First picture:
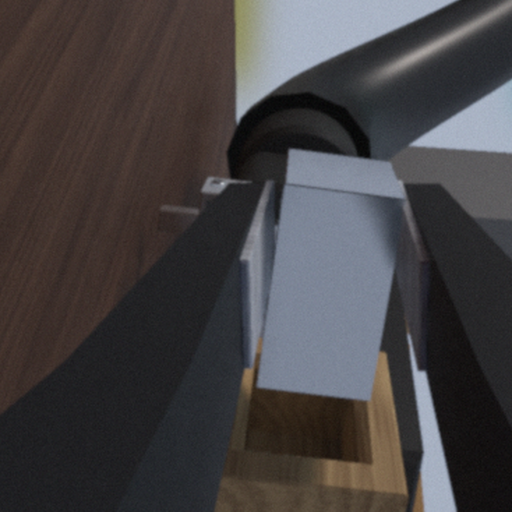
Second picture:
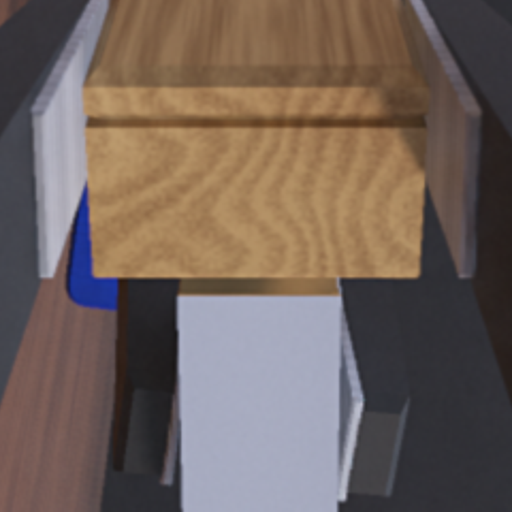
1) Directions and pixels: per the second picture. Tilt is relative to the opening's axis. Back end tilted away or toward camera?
toward
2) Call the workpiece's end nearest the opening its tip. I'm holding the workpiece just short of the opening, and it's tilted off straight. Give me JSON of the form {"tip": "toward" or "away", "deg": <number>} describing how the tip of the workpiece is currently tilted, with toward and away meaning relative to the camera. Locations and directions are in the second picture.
{"tip": "away", "deg": 5}
